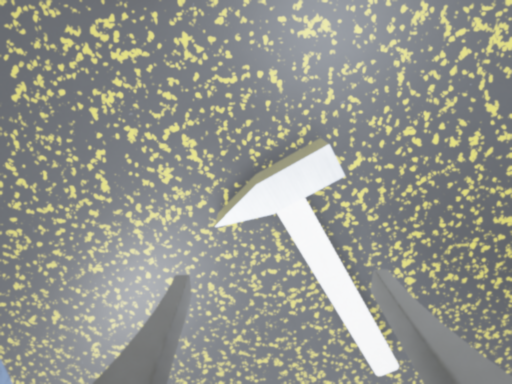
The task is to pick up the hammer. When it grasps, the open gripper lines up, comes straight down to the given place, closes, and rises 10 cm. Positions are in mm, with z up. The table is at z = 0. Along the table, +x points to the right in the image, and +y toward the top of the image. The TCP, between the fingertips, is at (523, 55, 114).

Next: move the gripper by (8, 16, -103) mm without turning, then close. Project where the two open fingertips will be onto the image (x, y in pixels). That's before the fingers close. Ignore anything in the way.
(228, 174) and (329, 172)

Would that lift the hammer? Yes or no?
No

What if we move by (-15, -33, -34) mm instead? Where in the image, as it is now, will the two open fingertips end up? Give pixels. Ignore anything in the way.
(181, 293) and (312, 289)

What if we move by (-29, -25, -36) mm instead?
(154, 279) and (287, 275)

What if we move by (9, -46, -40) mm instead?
(226, 304) and (349, 301)

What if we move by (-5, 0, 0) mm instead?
(177, 285) and (358, 280)

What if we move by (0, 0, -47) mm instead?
(207, 230) and (338, 227)

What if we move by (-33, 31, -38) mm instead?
(133, 183) and (283, 179)

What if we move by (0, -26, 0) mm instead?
(195, 334) and (363, 329)
